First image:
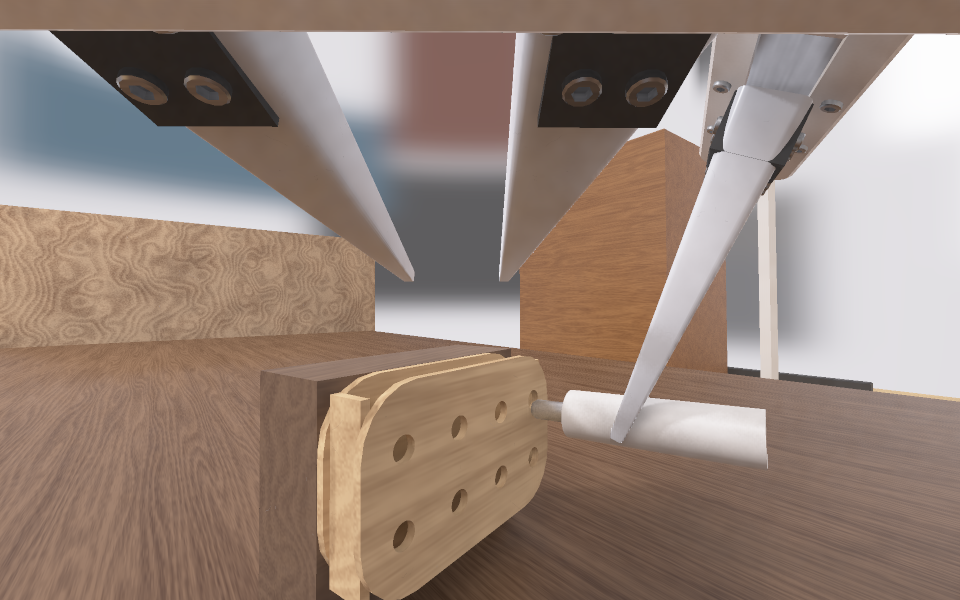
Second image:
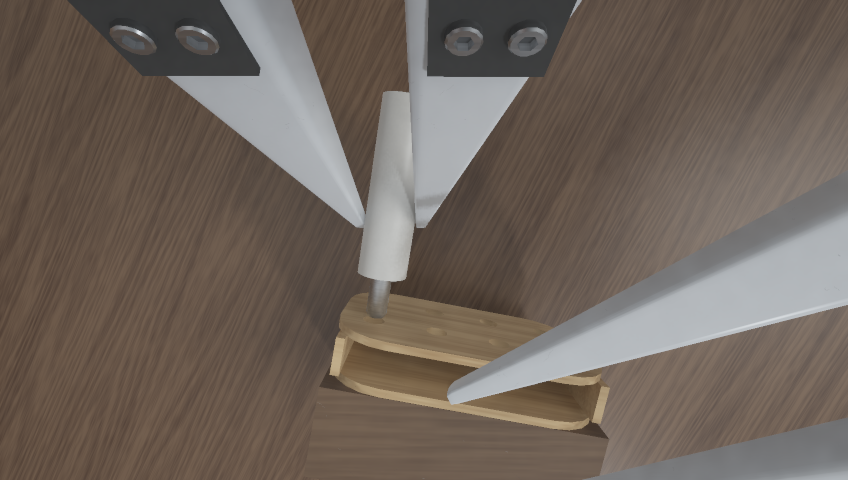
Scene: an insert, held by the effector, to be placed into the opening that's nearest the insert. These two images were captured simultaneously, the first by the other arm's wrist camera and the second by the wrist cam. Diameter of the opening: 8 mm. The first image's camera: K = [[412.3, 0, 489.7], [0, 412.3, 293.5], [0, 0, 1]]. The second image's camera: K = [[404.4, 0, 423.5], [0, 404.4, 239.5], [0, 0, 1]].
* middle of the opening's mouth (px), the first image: x=533, y=399
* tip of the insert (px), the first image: x=534, y=408
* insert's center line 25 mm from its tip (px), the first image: x=592, y=416
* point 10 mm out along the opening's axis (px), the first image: x=554, y=403
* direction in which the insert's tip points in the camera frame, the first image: [-0.83, 0.04, 0.56]
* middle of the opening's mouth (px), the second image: x=373, y=320
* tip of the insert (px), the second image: x=375, y=315
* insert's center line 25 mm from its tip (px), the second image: x=385, y=250
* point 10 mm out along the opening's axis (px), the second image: x=378, y=294
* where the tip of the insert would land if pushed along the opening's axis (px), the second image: x=375, y=317
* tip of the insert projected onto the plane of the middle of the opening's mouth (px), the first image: x=532, y=408

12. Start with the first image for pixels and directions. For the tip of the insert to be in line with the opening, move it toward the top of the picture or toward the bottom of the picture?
up

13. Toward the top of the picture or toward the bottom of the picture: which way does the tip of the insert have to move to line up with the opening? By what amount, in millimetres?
3 mm up

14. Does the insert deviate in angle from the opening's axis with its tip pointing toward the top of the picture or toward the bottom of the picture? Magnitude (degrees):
1.6° down

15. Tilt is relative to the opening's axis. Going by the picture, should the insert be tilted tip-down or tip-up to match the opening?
tip-up

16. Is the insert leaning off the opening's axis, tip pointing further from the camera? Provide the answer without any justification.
no
